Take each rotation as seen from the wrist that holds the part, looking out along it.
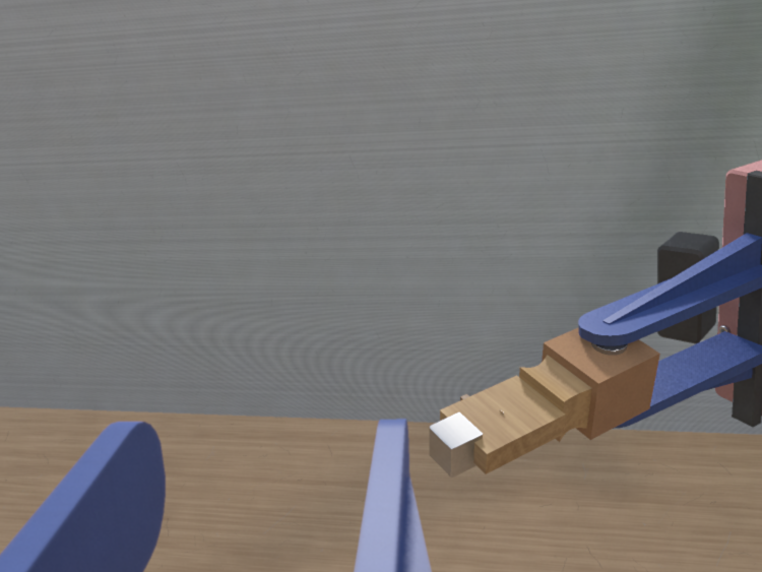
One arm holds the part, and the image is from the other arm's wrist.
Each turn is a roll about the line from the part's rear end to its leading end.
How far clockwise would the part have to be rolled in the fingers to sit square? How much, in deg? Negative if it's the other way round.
+11

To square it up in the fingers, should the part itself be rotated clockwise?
yes
